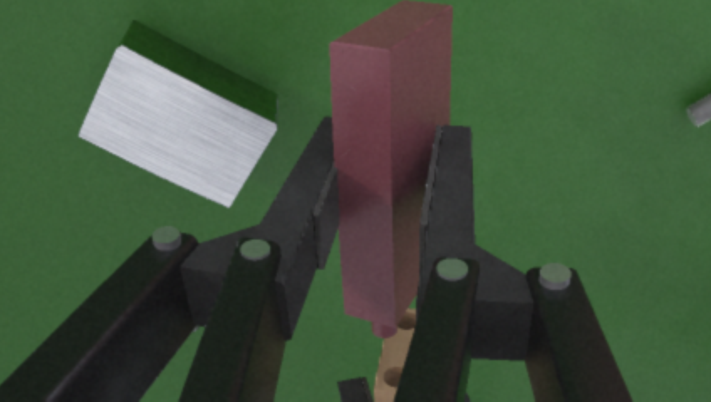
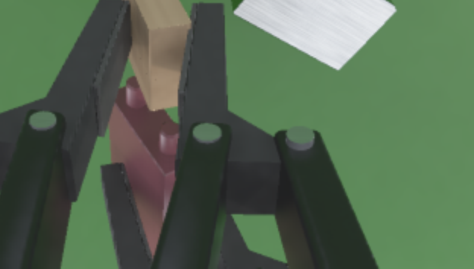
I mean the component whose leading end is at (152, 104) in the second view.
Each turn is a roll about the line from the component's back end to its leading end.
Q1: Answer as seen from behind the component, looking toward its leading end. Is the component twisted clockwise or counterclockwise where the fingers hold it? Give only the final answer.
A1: clockwise
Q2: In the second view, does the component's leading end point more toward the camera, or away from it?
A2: toward
